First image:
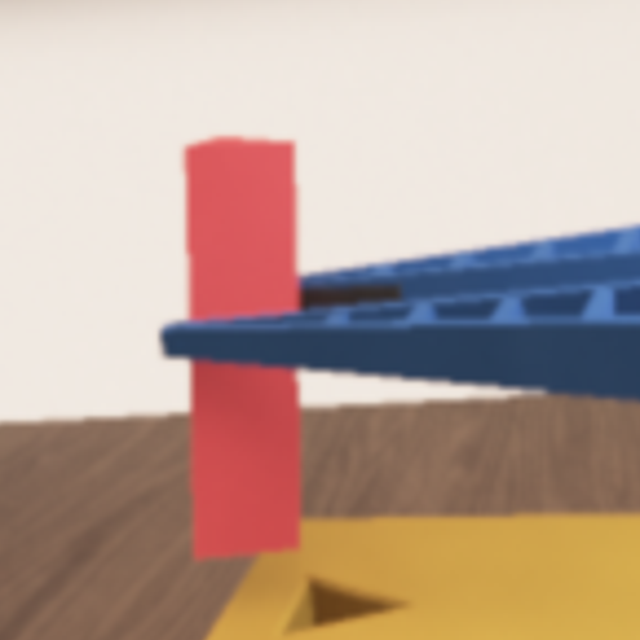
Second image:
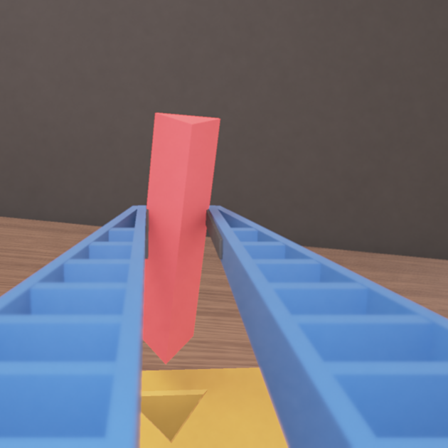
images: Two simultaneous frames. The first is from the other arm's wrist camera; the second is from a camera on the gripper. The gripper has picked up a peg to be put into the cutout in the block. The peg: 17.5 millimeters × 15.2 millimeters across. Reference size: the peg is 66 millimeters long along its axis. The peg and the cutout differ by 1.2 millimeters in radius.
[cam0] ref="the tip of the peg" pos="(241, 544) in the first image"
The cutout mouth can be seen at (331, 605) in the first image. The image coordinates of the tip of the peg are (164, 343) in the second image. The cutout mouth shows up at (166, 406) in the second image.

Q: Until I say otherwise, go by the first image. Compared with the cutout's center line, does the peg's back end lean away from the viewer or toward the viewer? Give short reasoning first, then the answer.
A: If it were straight, the peg would be seen about 68° from end-on
It's seen about 71° from end-on
Its back end leans 71 - 68 = 3° away from the viewer, so its tip points toward the viewer
Answer: Away

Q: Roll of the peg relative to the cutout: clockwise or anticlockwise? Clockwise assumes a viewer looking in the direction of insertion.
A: Clockwise

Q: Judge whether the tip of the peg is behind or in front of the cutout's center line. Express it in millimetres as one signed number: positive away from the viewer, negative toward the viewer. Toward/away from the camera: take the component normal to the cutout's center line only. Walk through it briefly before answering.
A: The first image: tip at (241, 544), cutout at (331, 605)
The second image: tip at (164, 343), cutout at (166, 406)
Let g be the gap along the axis, d the offset away from the first image's camera, and s the offset to the right in the first image
s ≈ -13.3 mm
In the first image it looks 11.5 mm out along the axis: 0.91 g + 0.41 d + 0.01 s = 11.5
In the second image it looks -0.7 mm across the axis (right is positive): 0.93 d + 0.36 s = -0.7
Solving: g = 10.8 mm, d = 4.4 mm
Answer: 4.4

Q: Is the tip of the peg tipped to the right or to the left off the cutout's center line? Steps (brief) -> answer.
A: Tip at (241, 544)
50 mm back along its center line: (235, 244)
If it were straight, that would be at (202, 250)
The difference has a component of 33.3 px to the right
At about 6.39 px/mm, that's 33.3 / 6.39 = 5.2 mm
Its back end leans asin(5.2 / 50) = 6° that way, so its tip points to the left
Answer: Left
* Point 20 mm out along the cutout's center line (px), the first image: (317, 492)
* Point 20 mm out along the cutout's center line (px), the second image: (167, 337)
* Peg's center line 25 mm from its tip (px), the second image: (173, 264)
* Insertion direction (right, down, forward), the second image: [0.00, 0.99, 0.17]
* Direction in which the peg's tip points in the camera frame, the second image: [-0.09, 0.96, 0.25]
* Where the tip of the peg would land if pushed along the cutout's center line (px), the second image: (164, 376)
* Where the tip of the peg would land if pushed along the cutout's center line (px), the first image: (249, 603)

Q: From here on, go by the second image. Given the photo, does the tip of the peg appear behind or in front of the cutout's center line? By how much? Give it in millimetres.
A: 14.0 mm behind
